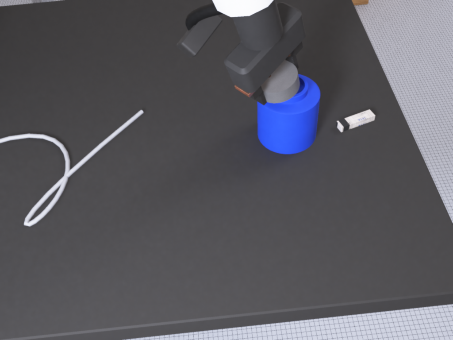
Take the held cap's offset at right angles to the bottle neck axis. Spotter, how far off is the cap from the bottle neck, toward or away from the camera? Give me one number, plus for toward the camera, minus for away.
+14.0 mm

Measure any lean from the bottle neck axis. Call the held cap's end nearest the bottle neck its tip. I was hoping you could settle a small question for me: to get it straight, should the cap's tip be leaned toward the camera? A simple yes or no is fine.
Yes

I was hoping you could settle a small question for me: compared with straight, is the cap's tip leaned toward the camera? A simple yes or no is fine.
No

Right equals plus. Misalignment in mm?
-13.5 mm

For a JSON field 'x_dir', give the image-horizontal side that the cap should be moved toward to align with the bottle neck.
right

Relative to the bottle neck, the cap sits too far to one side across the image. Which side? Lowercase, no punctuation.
left

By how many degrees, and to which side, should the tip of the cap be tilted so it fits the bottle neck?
10° to the left

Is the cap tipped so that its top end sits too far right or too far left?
left

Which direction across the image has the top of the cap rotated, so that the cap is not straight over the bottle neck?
Left
